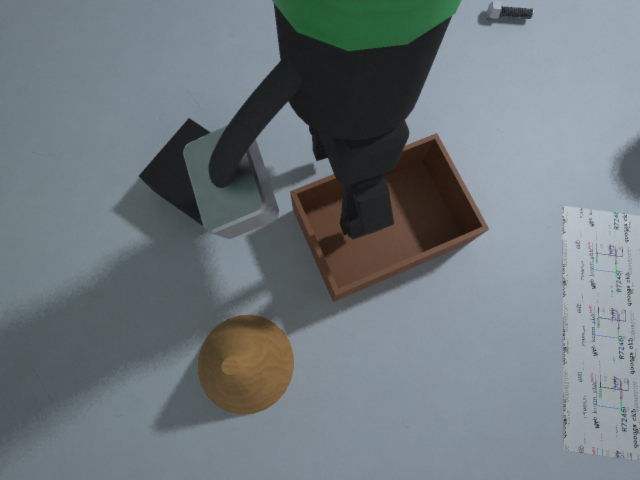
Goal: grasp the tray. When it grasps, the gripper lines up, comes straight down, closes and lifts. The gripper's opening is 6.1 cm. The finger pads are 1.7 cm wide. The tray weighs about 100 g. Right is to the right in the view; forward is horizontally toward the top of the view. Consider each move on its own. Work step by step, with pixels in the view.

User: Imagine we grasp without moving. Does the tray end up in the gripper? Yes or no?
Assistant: Open fingertips: (325, 158) and (348, 220)
Their height above the table: 1.9 cm
Way in: clear.
The fingers overlap it by 2.9 cm from their tips.
Width at the pads: 0.4 cm
Once gripped, the pads press on it head-on.
Weight: about 100 g
Center of mass: (383, 220), 5.0 cm horizontally from the middle of where it's gripped
The pads can hold that.
Answer: Yes

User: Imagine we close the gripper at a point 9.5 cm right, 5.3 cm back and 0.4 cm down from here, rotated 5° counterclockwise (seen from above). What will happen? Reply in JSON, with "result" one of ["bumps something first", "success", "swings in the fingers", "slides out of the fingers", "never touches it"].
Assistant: Open fingertips: (430, 217) and (463, 280)
Their height above the table: 1.5 cm
Way in: clear.
The fingers overlap it by 3.3 cm from their tips.
Width at the pads: 0.3 cm
Once gripped, the pads press on it head-on.
Weight: about 100 g
Center of mass: (383, 220), 6.0 cm horizontally from the middle of where it's gripped
The pads can hold that.
Answer: {"result": "success"}
